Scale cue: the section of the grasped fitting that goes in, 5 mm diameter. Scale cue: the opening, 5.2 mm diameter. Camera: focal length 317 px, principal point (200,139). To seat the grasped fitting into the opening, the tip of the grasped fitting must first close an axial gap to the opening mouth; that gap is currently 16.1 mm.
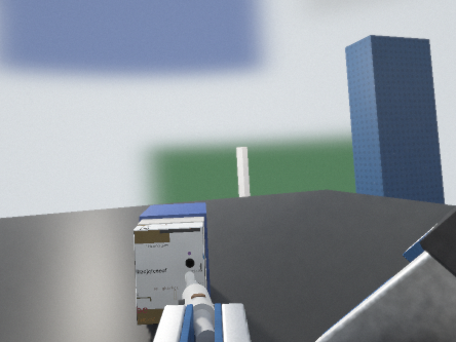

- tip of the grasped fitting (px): (189,276)
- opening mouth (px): (189,263)
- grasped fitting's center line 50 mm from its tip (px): (203,329)
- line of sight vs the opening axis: 18°
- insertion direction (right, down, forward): [0.00, 0.06, 1.00]
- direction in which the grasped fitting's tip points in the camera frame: [-0.14, 0.05, 0.99]
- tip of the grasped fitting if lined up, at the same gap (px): (188,273)
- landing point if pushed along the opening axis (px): (190,265)
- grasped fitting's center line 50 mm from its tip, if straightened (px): (184,328)
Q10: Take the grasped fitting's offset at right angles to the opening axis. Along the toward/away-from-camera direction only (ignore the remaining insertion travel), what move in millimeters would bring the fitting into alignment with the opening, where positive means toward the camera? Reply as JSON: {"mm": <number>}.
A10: {"mm": 1.4}
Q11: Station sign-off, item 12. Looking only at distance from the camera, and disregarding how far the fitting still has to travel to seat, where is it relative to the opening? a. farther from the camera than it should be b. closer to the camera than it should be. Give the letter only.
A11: a
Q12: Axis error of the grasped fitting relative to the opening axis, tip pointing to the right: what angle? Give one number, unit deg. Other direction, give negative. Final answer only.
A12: -8
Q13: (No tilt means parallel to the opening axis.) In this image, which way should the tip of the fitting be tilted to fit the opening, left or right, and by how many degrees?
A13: Right, 8 degrees
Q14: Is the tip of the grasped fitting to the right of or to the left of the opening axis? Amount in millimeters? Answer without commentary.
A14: right, 0.5 mm
